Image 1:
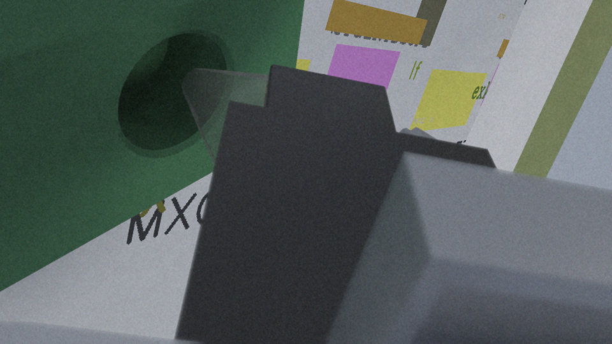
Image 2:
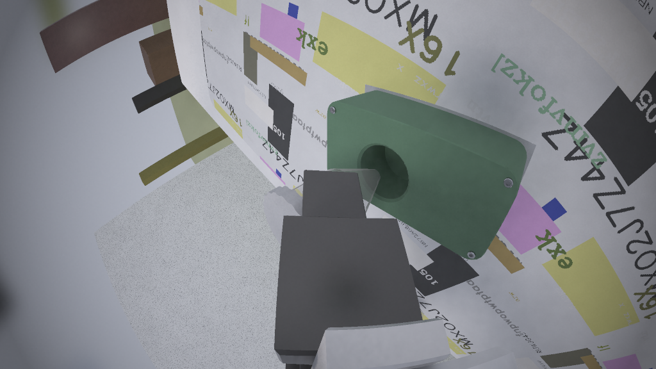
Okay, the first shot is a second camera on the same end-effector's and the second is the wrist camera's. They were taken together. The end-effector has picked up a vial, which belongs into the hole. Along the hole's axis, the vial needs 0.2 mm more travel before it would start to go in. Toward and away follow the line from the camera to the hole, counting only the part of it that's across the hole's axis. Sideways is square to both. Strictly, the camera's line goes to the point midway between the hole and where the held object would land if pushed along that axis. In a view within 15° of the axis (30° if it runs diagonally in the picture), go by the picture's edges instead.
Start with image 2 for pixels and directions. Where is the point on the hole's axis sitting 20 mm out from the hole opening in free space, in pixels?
(357, 190)

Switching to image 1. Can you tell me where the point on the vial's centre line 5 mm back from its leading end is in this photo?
(208, 92)

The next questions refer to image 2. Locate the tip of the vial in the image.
(374, 175)

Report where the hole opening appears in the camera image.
(381, 173)

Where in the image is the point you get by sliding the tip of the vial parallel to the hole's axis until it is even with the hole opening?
(375, 175)

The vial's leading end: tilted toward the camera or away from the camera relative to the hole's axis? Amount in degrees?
0°

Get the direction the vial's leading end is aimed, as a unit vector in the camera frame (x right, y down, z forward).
[0.71, -0.42, 0.57]

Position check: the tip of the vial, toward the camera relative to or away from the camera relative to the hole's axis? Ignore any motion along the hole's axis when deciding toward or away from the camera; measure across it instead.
away

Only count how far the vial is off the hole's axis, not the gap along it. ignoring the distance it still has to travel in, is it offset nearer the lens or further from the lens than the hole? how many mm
further from the lens, 4.6 mm

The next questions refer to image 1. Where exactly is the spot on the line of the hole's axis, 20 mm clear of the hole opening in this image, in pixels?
(237, 141)

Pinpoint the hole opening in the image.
(180, 97)

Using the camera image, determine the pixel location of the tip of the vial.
(194, 81)

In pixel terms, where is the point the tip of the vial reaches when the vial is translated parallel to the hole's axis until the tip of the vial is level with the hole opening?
(193, 81)

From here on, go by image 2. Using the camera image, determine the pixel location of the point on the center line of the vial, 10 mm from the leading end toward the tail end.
(363, 183)

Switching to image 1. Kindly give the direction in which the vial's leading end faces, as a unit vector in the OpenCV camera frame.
[-0.72, -0.54, 0.43]

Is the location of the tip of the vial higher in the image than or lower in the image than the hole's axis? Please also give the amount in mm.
higher, 4.8 mm

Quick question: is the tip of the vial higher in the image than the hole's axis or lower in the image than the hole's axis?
higher
